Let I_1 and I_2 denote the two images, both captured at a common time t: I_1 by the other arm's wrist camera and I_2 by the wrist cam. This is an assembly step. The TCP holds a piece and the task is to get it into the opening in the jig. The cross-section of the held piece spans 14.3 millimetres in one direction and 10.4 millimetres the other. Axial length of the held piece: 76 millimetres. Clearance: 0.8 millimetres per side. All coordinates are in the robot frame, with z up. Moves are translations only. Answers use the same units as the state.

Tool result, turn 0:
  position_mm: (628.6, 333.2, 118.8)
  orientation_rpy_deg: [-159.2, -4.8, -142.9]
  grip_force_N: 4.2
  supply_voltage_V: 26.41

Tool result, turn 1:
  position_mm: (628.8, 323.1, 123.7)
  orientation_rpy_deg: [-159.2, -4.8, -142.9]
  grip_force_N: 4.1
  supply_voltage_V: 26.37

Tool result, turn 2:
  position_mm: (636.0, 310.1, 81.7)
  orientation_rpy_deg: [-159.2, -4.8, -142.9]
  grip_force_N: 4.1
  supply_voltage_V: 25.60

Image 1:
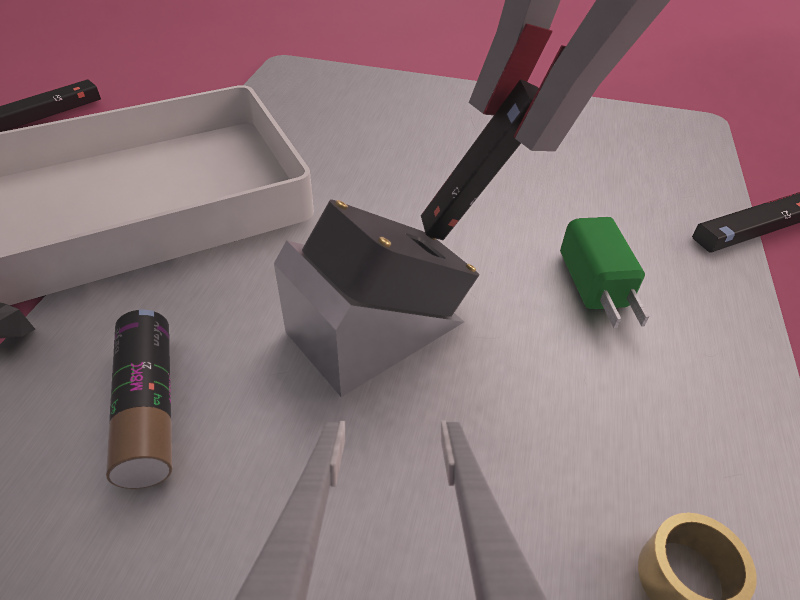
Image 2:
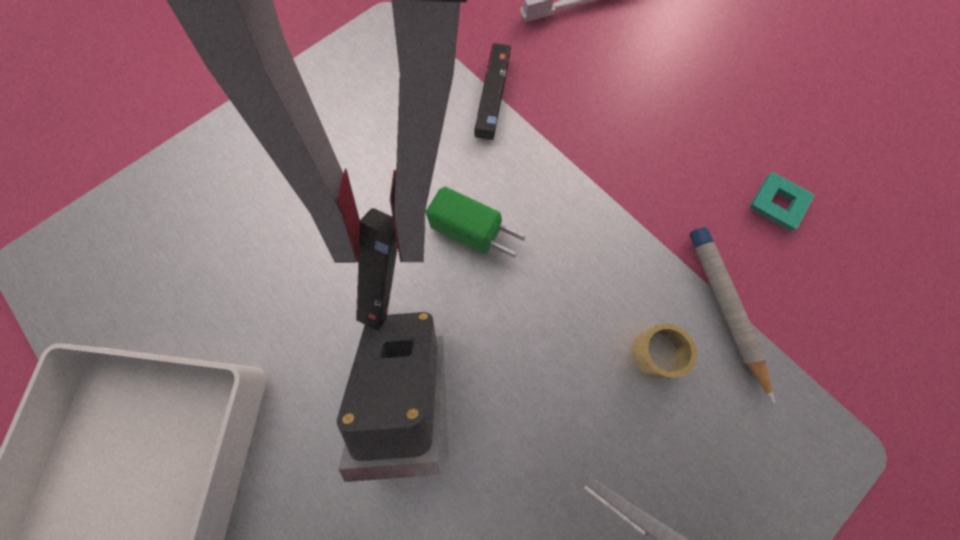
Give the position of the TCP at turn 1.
(628.8, 323.1, 123.7)
